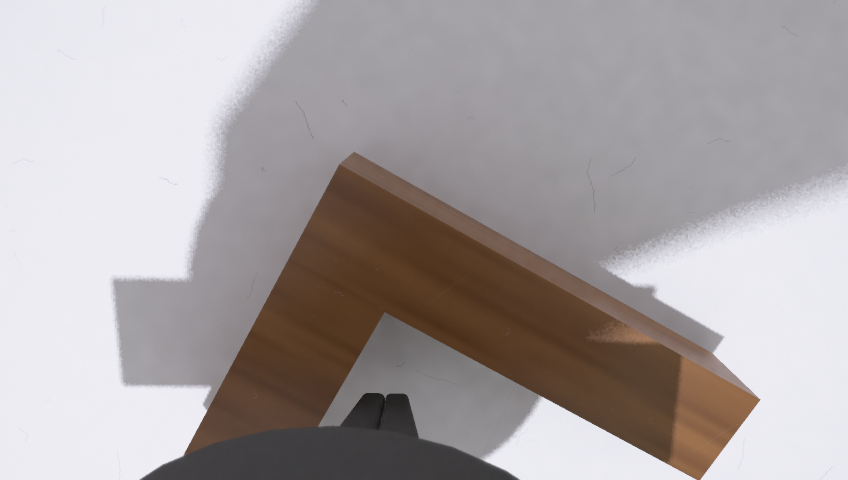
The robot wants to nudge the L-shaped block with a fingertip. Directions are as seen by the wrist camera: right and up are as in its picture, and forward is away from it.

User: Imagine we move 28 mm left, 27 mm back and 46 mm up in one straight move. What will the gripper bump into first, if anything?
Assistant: The L-shaped block
